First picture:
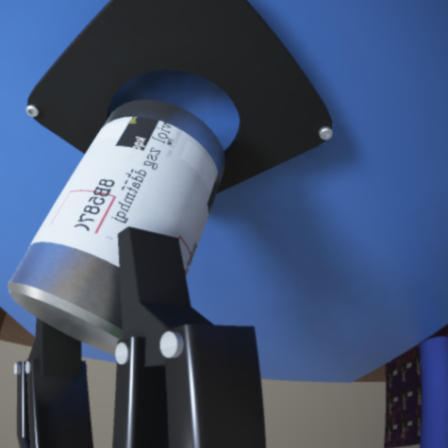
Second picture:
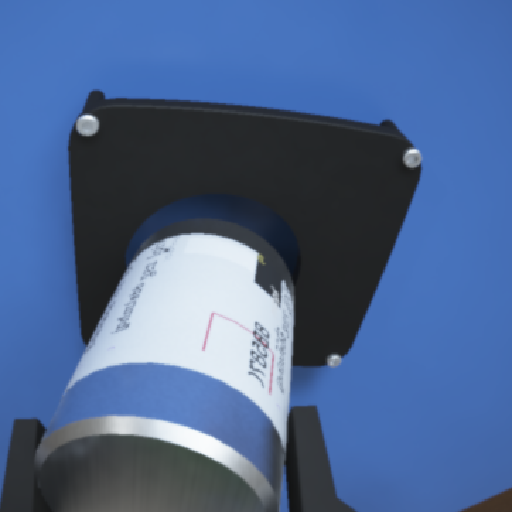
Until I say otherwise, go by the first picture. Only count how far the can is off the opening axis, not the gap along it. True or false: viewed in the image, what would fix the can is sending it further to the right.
True
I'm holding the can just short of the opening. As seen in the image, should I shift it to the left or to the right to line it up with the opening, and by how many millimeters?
To the right, 2.1 mm
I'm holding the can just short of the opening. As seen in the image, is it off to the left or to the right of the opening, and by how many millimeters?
To the left, 2.1 mm
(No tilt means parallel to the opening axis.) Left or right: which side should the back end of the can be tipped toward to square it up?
Right
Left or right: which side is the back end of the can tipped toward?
Left
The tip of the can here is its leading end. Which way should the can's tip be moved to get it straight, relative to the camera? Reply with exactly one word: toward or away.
away
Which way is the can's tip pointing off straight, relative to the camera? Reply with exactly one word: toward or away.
toward
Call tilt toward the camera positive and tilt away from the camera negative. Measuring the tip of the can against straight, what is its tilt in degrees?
+6°
